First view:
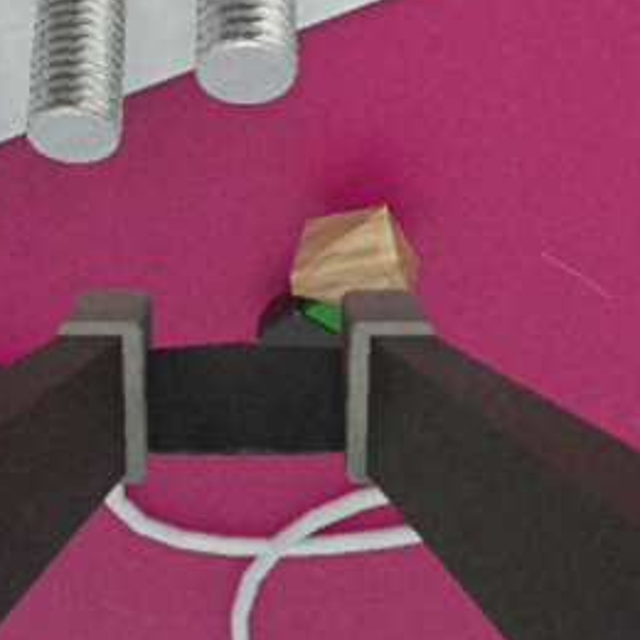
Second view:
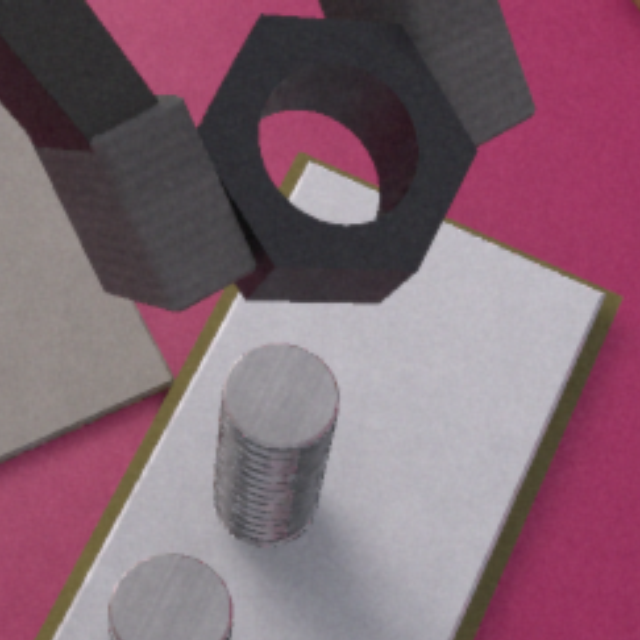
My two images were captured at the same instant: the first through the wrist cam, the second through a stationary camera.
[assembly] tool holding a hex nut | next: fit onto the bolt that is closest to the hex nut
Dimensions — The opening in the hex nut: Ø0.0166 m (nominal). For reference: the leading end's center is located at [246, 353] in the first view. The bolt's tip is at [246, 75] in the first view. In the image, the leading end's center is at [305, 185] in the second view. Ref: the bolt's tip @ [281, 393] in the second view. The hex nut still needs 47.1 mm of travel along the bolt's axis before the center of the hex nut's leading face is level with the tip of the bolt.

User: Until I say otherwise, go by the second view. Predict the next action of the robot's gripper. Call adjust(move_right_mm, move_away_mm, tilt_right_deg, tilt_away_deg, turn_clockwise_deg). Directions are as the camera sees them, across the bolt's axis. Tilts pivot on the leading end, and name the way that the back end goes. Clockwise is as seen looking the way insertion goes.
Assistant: adjust(1.0, -1.0, -12, 13, 0)
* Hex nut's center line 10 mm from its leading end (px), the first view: [246, 426]
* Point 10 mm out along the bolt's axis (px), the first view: [246, 130]
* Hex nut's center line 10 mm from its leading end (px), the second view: [330, 155]
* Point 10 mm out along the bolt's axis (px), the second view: [287, 358]
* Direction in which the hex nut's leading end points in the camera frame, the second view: [-0.33, 0.08, 0.94]
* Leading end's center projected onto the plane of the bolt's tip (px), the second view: [275, 386]
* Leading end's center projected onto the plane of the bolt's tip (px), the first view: [245, 70]
